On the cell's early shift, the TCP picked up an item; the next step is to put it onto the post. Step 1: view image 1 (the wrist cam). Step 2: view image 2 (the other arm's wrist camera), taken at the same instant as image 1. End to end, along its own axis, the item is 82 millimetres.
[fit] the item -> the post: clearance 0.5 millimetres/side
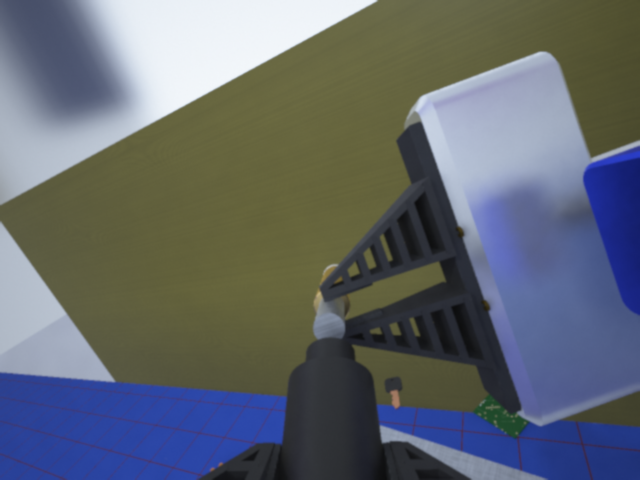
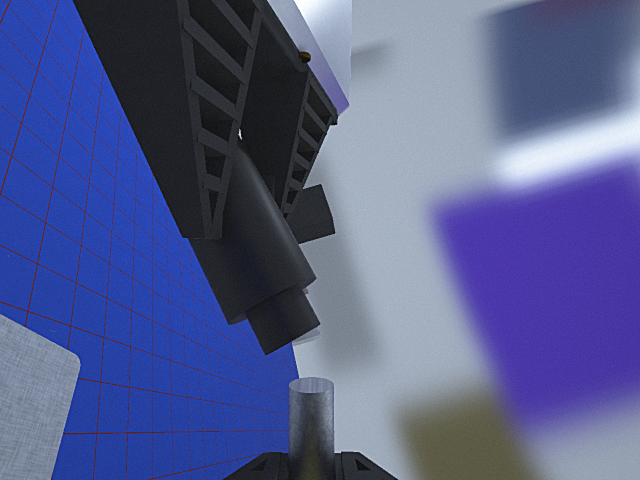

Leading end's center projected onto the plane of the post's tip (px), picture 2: x=293, y=383
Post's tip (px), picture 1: x=329, y=328
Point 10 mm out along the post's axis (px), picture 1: x=327, y=337
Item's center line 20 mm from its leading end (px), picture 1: x=331, y=405

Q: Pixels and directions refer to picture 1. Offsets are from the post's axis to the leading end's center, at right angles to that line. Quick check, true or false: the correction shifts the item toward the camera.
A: True

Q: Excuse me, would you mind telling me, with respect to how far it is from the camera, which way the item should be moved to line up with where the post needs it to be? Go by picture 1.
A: Nearer the camera
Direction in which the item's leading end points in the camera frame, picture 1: [0.01, -0.55, 0.83]
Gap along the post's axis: 12.4 mm

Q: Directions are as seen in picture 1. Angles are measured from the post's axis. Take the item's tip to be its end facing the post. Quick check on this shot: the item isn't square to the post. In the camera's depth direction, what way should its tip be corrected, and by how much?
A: Away from the camera, 29.2°
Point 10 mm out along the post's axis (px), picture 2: x=311, y=348
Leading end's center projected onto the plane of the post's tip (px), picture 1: x=331, y=341
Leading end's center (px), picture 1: x=330, y=353
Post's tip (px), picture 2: x=311, y=384
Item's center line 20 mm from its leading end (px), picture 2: x=262, y=279

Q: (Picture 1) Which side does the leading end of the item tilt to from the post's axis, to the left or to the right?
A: Left

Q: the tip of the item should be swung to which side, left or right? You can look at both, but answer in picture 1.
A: right
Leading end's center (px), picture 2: x=293, y=339

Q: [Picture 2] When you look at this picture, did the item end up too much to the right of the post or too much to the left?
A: left

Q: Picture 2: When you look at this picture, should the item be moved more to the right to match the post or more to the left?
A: right
